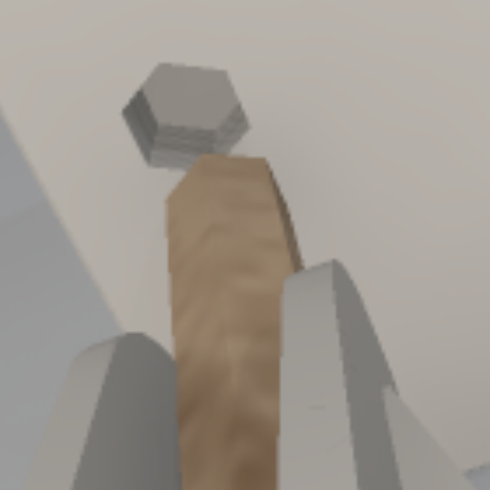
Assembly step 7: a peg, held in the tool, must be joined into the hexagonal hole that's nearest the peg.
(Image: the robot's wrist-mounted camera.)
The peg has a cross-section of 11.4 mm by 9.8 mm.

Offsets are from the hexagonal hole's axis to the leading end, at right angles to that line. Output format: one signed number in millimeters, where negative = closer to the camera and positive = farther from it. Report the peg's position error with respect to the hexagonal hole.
7.5

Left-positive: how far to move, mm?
4.5 mm

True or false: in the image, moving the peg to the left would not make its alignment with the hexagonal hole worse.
True

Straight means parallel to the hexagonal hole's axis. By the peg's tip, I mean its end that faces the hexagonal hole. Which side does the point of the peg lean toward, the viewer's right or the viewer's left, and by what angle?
The viewer's left, 6°

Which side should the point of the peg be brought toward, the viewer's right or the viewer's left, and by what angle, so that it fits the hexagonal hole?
The viewer's right, 6°

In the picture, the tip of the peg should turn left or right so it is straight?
right
